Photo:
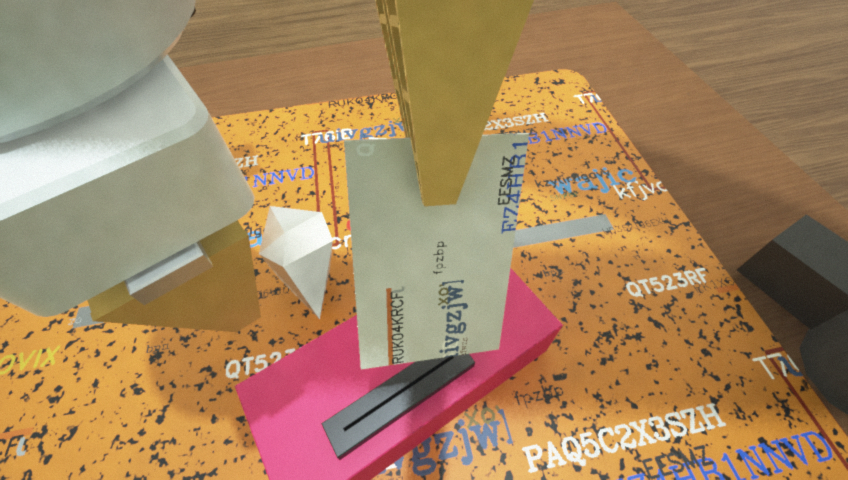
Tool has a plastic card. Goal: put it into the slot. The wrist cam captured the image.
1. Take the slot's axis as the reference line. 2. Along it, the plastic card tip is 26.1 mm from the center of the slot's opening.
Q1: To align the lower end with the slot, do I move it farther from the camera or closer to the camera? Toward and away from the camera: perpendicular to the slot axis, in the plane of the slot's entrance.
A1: closer

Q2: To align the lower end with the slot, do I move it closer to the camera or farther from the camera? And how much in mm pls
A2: closer, 3.7 mm

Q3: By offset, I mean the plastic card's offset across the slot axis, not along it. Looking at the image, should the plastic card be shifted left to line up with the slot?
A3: Yes

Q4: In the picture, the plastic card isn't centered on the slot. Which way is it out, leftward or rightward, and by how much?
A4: Rightward, 13.8 mm

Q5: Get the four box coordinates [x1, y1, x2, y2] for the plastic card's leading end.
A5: [364, 348, 495, 369]

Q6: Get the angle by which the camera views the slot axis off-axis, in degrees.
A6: 15 deg

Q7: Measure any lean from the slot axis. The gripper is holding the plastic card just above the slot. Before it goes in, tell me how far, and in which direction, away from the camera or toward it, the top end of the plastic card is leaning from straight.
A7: 26 degrees, away from the camera

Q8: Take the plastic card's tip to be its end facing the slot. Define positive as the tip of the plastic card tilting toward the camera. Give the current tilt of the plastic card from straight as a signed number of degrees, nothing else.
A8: 26

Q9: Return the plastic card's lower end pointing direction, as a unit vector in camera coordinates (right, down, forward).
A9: [-0.02, 0.88, 0.47]

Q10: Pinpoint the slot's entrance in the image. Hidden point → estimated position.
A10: (401, 391)

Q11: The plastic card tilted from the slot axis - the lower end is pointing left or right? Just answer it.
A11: left

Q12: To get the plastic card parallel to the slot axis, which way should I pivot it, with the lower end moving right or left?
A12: right

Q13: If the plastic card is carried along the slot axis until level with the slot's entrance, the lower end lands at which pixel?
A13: (431, 378)

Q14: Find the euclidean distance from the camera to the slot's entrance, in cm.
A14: 18.8 cm

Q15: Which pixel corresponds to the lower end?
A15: (431, 358)

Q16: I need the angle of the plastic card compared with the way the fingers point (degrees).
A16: 0 deg

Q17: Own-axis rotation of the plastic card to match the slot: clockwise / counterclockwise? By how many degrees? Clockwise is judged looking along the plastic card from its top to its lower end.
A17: counterclockwise, 21 deg

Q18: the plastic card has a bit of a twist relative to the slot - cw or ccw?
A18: cw
